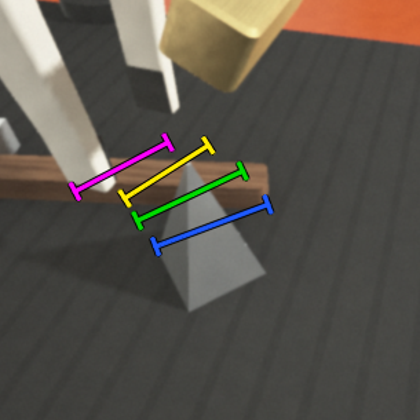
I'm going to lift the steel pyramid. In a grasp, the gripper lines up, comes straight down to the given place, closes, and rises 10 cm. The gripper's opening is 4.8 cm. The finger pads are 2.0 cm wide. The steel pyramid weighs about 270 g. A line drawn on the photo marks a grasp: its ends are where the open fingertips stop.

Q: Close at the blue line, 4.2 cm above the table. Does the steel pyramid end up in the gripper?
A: Yes.
